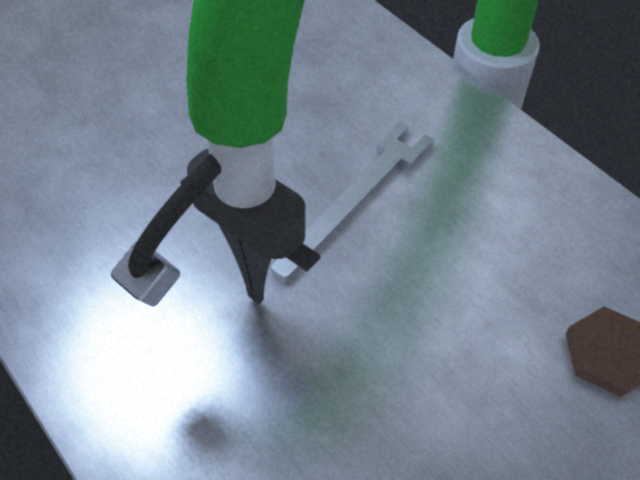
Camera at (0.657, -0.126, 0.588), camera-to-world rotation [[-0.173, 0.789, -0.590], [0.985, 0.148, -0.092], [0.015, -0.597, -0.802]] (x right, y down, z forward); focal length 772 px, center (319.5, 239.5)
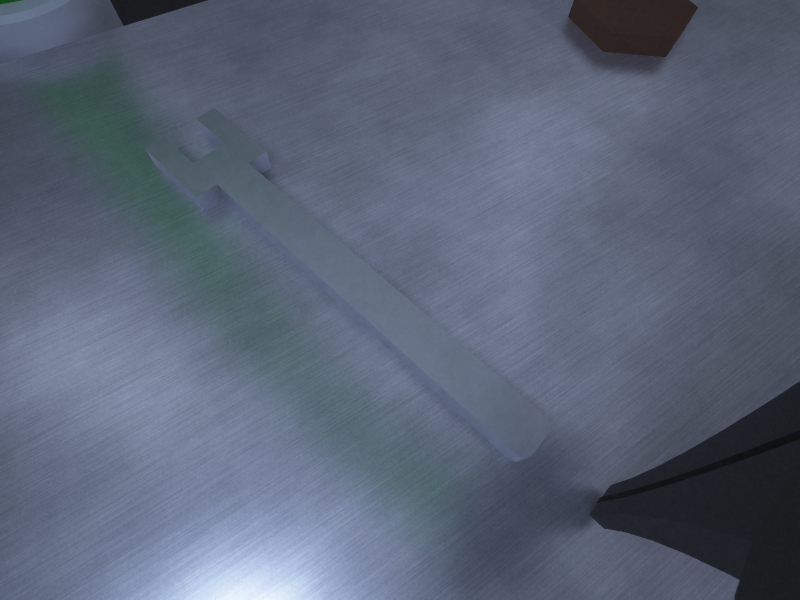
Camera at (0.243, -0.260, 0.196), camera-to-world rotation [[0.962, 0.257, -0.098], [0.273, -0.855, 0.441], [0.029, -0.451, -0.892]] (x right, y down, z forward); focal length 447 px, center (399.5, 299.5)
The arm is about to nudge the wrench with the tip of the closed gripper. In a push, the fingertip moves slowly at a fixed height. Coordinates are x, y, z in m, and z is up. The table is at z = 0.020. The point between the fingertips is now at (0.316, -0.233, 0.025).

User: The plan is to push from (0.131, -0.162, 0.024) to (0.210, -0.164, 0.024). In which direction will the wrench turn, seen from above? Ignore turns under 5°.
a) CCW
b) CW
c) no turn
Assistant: c
